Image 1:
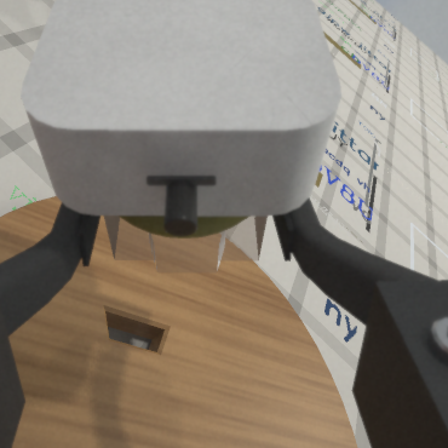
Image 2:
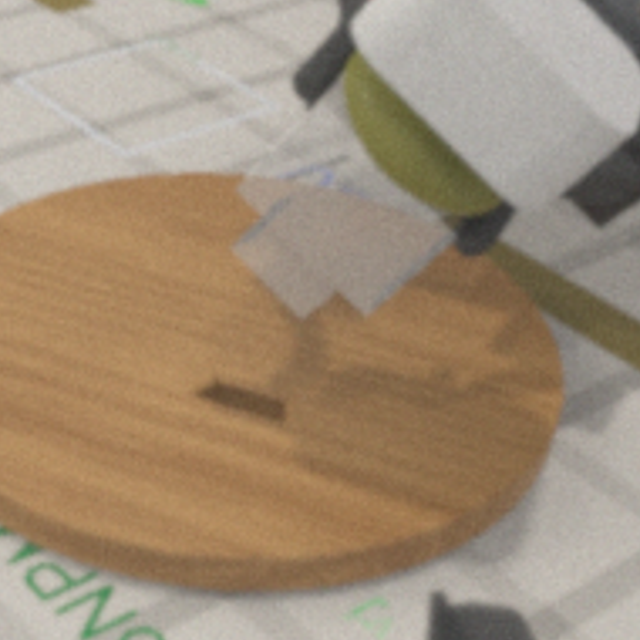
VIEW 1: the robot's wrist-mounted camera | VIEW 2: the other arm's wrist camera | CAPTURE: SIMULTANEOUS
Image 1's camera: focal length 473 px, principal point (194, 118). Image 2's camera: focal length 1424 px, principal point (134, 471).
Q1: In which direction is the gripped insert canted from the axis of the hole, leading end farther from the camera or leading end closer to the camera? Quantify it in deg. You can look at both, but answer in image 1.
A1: farther, 29°
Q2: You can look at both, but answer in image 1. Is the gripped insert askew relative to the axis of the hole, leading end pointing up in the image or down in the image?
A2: down
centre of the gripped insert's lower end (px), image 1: (187, 261)
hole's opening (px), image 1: (136, 331)
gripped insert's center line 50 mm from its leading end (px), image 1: (184, 92)
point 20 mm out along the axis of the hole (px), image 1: (180, 294)
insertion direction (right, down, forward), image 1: [-0.56, 0.65, 0.52]
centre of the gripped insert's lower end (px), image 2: (271, 278)
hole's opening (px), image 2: (246, 397)
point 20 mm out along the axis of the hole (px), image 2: (255, 302)
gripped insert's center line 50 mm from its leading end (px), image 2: (497, 61)
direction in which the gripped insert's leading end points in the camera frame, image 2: [-0.58, 0.53, 0.62]
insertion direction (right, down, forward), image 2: [-0.03, 0.77, 0.64]
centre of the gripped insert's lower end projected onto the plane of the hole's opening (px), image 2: (256, 412)
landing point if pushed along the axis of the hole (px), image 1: (126, 315)
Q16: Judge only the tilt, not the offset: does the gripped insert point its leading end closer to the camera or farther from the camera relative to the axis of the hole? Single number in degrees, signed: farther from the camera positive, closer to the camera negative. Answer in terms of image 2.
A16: 5
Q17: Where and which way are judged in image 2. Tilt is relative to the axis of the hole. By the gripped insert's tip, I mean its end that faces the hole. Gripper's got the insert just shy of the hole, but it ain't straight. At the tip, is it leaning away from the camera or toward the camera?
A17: Away
